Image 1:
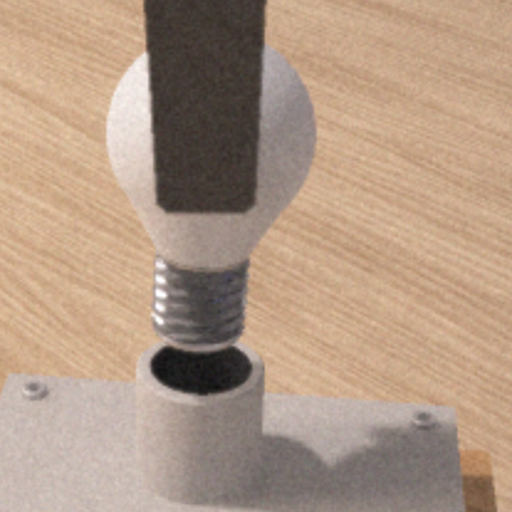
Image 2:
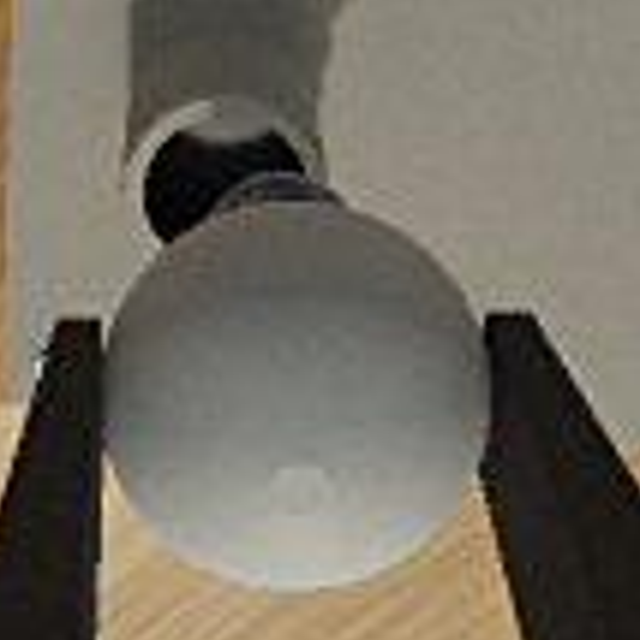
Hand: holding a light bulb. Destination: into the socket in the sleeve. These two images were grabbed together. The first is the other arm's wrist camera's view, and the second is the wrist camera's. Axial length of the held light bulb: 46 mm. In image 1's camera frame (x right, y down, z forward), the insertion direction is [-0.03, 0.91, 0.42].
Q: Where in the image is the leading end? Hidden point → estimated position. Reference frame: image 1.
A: (197, 329)

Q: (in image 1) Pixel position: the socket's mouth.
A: (200, 366)

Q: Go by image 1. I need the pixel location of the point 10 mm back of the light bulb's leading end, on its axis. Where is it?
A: (201, 268)

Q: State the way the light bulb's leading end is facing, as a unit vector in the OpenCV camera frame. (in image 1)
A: [-0.06, 0.91, 0.40]

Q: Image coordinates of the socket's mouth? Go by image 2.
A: (225, 194)

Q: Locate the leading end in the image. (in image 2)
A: (280, 240)

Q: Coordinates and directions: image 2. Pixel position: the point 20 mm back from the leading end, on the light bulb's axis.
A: (287, 333)

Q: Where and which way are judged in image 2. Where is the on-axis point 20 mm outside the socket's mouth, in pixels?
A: (229, 284)

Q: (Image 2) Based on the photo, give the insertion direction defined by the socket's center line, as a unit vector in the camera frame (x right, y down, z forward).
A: [0.03, -0.51, 0.86]

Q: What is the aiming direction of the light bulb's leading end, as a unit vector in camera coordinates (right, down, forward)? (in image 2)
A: [0.05, -0.48, 0.88]

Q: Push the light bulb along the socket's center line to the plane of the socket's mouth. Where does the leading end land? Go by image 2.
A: (275, 200)

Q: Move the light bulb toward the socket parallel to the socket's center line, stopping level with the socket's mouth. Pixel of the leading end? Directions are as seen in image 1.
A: (195, 383)

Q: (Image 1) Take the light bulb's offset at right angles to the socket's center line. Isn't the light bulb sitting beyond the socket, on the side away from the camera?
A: No

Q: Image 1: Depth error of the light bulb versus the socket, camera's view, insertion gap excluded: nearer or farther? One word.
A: nearer

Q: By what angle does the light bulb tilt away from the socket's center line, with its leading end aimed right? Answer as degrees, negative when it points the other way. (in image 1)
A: -2

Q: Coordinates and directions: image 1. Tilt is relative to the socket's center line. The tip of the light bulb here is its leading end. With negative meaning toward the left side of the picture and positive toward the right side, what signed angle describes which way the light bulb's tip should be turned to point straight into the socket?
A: +2°
